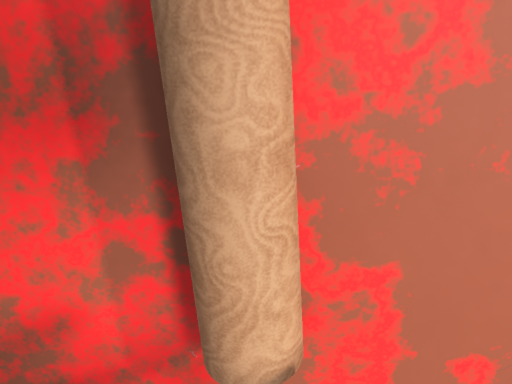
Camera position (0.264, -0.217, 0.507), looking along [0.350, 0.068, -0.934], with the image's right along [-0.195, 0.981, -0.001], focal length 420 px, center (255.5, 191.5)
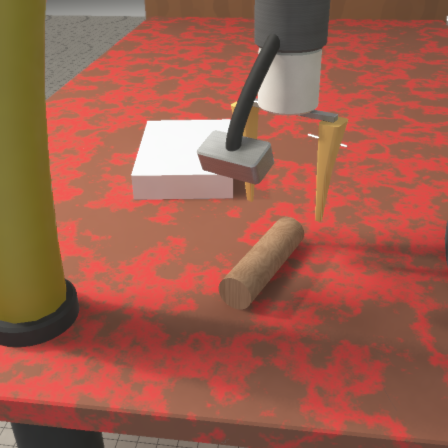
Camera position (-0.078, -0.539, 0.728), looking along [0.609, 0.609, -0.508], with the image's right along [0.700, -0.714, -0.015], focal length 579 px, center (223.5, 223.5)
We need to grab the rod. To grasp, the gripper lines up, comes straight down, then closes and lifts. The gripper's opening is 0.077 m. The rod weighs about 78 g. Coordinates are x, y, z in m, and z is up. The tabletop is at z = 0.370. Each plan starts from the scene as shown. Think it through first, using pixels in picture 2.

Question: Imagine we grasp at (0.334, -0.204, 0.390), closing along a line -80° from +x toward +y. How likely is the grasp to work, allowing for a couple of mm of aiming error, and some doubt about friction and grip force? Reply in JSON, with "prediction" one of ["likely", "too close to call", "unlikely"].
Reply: Open fingertips: (243, 233) and (305, 254)
Their height above the table: 0.020 m
Way in: clear.
The fingers overlap it by 0.016 m from their tips.
Width at the pads: 0.035 m
Once gripped, the pads press on it about 10° from head-on.
Weight: about 78 g
Center of mass: (264, 259), 0.030 m horizontally from the middle of where it's gripped
The pads can hold that.
Answer: {"prediction": "likely"}

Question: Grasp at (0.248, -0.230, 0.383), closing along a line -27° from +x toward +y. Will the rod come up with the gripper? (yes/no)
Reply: Open fingertips: (199, 302) and (273, 286)
Their height above the table: 0.013 m
Way in: clear.
The fingers overlap it by 0.022 m from their tips.
They meet a corner or a slope.
That's too steep for friction to hold.
Answer: no
